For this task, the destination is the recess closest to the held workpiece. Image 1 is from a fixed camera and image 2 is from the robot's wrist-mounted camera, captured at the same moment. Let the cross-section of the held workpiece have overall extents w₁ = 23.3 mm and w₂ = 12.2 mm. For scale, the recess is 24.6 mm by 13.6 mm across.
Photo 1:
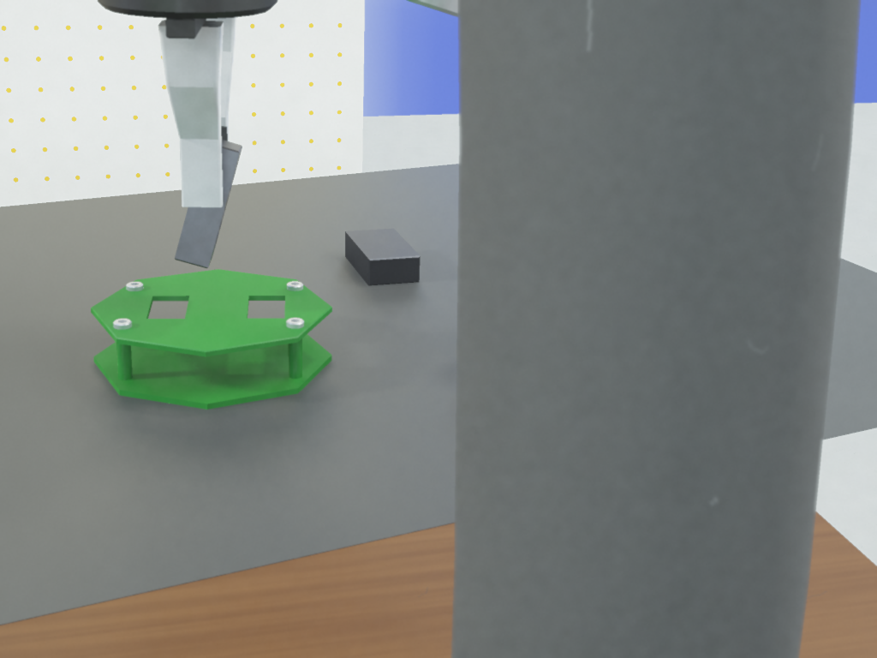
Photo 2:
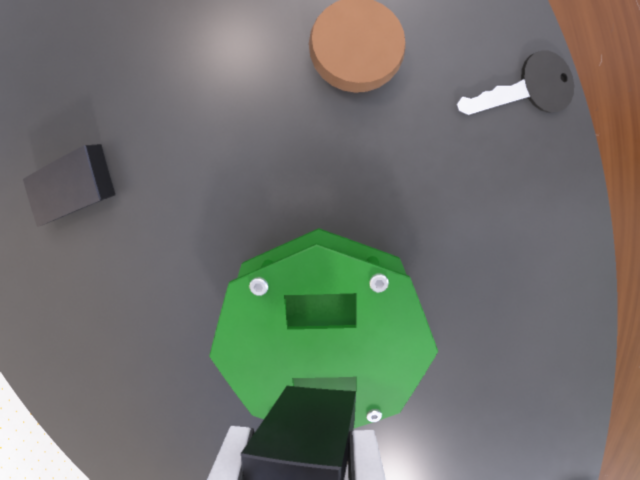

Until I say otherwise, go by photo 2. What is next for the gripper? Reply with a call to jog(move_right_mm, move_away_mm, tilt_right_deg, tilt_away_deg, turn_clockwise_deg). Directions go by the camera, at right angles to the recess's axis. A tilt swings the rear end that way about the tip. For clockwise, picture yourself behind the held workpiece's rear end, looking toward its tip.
jog(1.3, 9.6, 8, 16, -2)
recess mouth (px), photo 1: x=168, y=307
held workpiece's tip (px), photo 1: x=193, y=258
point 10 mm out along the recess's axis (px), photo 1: x=167, y=281
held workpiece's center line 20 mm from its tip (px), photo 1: x=207, y=205
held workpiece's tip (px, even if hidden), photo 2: x=320, y=404
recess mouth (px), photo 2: x=324, y=390
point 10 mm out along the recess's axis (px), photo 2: x=324, y=407
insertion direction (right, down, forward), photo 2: [0.03, -0.28, 0.96]
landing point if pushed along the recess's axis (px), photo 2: x=322, y=371
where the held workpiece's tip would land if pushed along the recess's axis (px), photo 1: x=195, y=306

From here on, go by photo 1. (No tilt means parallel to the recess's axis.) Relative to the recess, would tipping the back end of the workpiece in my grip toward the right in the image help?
No

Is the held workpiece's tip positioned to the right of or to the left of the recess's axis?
right
